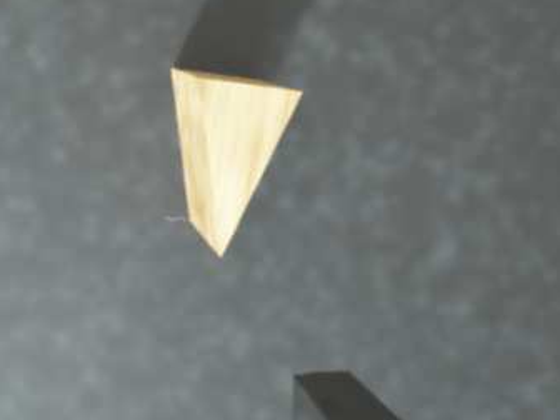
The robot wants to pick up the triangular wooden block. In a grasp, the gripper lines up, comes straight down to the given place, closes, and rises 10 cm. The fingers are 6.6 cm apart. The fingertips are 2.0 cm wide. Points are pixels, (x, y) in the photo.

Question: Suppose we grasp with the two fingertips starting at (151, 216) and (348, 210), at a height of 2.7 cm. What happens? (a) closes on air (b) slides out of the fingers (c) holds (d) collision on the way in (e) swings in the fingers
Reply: c
